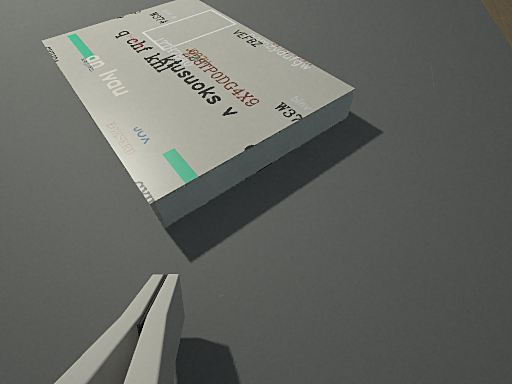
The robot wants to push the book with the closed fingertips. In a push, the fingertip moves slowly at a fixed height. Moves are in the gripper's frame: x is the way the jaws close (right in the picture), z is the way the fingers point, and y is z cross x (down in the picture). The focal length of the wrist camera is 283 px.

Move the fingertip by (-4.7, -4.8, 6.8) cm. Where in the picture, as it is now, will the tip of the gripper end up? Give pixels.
(110, 145)

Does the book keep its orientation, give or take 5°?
Yes
